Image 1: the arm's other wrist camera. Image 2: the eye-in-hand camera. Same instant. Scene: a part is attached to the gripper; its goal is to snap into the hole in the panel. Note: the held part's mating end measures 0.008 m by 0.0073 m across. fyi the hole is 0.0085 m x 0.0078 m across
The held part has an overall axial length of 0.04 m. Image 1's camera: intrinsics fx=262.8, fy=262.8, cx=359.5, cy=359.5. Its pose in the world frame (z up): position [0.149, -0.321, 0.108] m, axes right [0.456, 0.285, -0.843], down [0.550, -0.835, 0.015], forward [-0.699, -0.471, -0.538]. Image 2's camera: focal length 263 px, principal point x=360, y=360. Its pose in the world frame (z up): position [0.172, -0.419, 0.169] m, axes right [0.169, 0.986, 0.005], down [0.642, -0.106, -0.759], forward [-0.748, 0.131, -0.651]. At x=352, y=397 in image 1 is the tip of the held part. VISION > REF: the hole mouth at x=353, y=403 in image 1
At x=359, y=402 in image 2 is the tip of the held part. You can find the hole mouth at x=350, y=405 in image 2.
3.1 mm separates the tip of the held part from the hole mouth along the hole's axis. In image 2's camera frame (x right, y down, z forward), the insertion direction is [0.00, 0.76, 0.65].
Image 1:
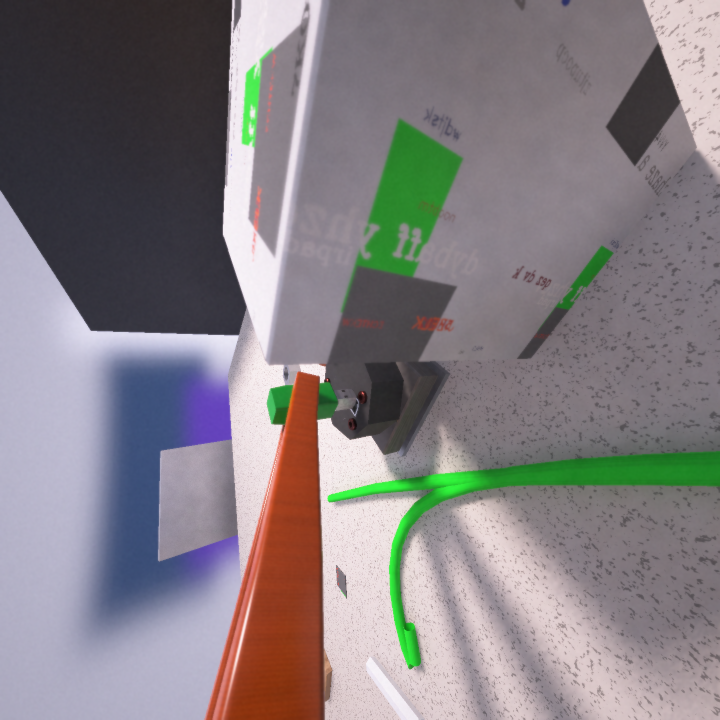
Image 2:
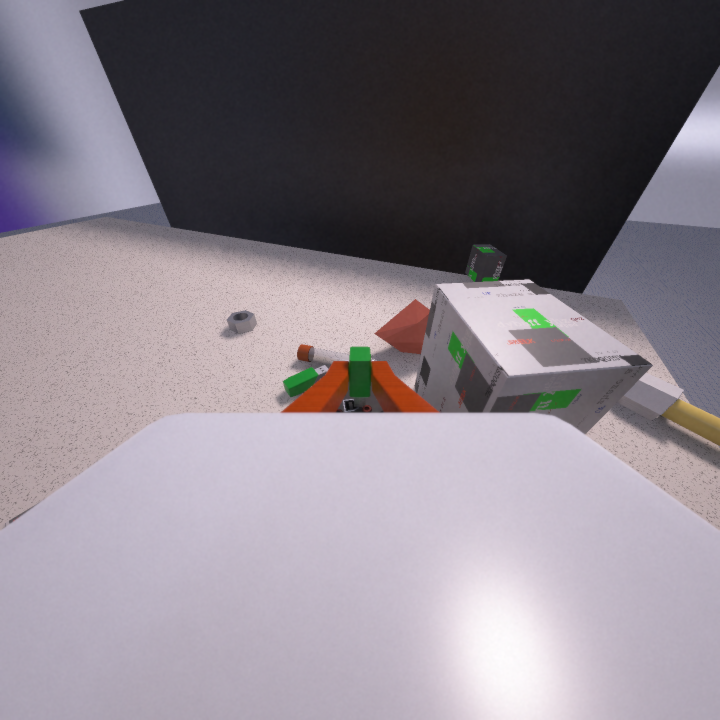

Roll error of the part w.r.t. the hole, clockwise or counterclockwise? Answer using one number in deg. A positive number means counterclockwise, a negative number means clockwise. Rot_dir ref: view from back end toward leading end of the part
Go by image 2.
-10
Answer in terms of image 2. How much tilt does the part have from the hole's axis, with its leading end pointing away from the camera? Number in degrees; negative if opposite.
0
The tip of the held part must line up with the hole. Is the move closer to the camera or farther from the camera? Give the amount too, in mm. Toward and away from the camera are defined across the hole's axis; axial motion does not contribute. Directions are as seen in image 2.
Farther, 0.5 mm
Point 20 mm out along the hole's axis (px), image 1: x=317, y=407
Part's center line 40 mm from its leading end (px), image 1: x=271, y=406
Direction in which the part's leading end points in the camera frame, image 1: [0.84, -0.02, 0.54]
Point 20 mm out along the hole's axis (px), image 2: x=350, y=383
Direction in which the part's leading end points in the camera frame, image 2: [0.00, 0.76, 0.65]
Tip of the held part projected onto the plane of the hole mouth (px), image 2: x=359, y=405
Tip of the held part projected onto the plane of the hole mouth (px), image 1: x=357, y=397
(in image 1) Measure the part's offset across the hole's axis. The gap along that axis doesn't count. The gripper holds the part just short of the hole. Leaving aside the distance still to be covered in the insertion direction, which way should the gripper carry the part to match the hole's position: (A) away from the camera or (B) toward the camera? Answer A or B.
A
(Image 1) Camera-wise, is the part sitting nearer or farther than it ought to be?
nearer
